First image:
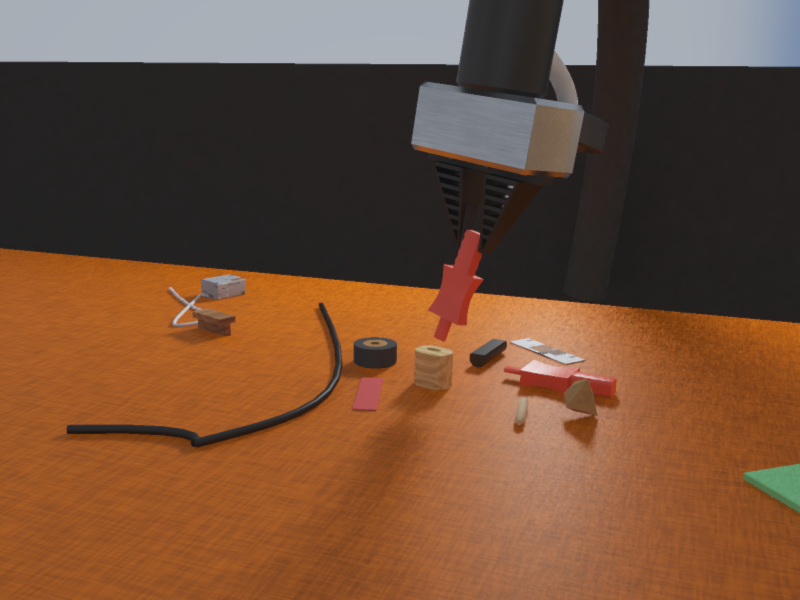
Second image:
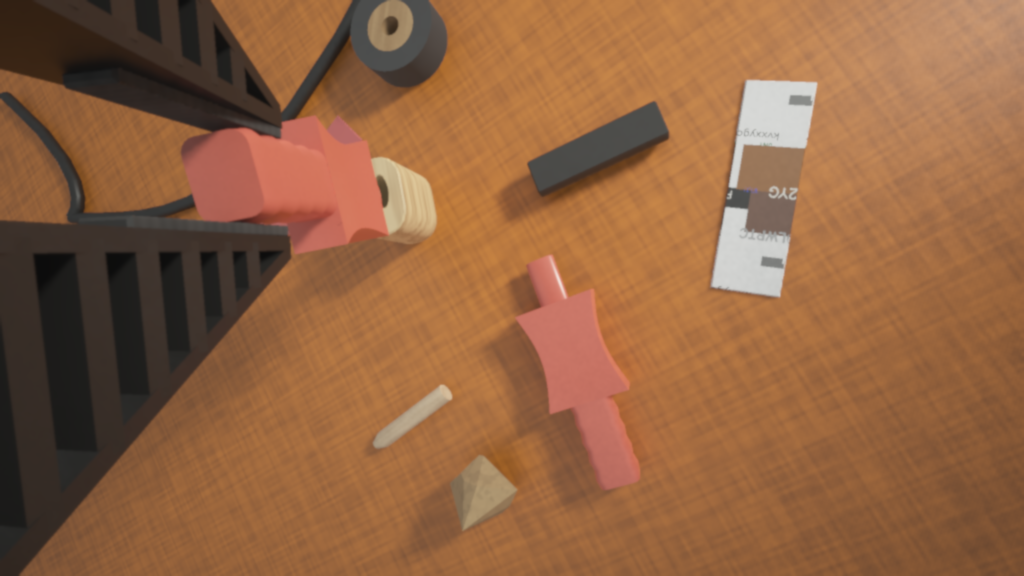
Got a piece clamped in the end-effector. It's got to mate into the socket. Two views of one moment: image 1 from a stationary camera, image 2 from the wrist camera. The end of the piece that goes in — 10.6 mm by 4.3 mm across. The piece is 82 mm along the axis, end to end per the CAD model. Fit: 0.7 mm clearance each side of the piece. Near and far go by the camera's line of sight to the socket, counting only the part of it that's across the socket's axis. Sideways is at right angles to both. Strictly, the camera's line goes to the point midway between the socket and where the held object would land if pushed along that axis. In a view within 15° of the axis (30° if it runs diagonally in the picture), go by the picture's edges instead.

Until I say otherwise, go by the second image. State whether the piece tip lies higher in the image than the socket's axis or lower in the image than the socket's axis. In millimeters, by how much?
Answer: lower, 1.6 mm

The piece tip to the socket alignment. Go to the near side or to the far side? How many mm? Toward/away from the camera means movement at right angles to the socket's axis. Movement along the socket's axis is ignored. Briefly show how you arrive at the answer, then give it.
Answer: The second image: tip at (374, 194), socket at (380, 191)
The first image: tip at (439, 339), socket at (433, 349)
Let g be the gap along the axis, d the offset away from the second image's camera, and s the offset downward in the second image
s ≈ 1.6 mm
In the second image it looks 1.5 mm out along the axis: 0.55 g + 0.84 d - 0.01 s = 1.5
In the first image it looks 7.6 mm out along the axis: 0.96 g - 0.11 d - 0.27 s = 7.6
Solving: g = 8.0 mm, d = -3.4 mm
Answer: far side, 3.4 mm

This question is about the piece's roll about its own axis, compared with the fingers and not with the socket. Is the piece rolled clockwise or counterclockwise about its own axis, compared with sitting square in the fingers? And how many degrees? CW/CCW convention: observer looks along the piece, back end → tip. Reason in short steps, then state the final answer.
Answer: Across its tip, its midline runs from (371, 179) to (377, 209)
Square in the fingers, that would run from (373, 179) to (375, 209)
So it's rolled about 9° counterclockwise
Answer: counterclockwise, 9 degrees

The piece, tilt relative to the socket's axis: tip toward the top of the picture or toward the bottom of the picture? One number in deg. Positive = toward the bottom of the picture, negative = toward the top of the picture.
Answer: -4

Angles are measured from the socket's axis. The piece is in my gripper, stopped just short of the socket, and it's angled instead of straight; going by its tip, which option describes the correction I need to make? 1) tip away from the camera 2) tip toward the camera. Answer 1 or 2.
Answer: 2

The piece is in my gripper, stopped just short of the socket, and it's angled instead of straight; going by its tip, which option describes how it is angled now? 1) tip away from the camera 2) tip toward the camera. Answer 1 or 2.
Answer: 1
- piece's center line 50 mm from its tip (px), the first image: (462, 275)
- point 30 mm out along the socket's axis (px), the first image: (434, 309)
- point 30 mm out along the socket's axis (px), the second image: (324, 170)
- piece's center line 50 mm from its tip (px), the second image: (309, 187)
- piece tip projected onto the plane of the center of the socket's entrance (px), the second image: (387, 199)
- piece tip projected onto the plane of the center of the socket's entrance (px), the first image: (438, 349)

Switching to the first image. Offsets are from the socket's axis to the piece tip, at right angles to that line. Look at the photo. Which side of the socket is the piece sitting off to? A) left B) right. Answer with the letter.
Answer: B

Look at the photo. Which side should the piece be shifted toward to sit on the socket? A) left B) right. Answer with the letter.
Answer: A
